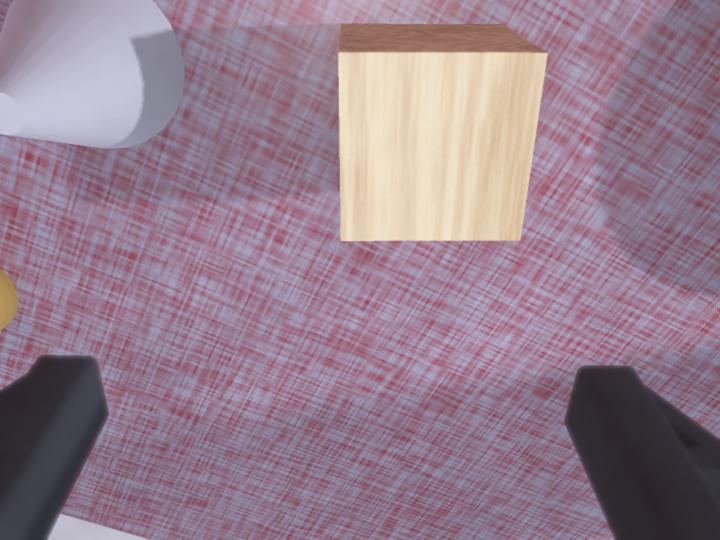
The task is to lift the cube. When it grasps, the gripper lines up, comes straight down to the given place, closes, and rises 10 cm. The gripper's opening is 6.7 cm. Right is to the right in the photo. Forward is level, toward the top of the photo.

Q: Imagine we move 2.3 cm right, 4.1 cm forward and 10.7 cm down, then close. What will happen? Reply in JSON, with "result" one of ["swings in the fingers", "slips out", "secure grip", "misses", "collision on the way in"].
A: {"result": "misses"}
